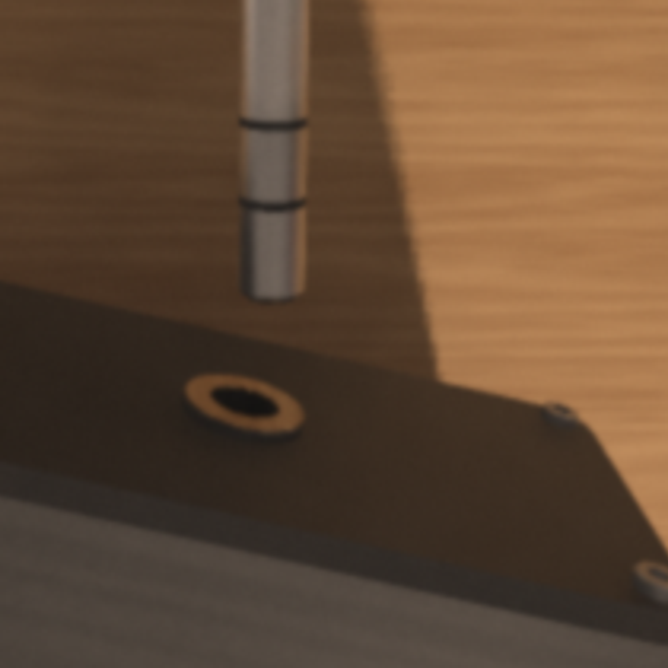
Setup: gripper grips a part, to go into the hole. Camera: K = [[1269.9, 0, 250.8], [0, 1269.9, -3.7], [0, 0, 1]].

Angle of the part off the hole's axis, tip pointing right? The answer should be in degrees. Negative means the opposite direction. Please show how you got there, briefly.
Tip at [270, 297]
20 mm back along its center line: [273, 88]
If it were straight, that would be at [319, 93]
The difference has a component of 46.2 px left
At about 10.72 px/mm, that's 46.2 / 10.72 = 4.3 mm
Its rear end leans asin(4.3 / 20) = 12° that way, so its tip points right
=> 12
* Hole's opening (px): [244, 401]
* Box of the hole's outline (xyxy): [209, 385, 279, 418]
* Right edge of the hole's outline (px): [280, 411]
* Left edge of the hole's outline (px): [209, 392]
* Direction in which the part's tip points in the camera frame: [-0.01, 1.00, 0.09]
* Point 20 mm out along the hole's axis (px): [292, 202]
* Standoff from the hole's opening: 10.8 mm
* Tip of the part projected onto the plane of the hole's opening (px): [244, 404]
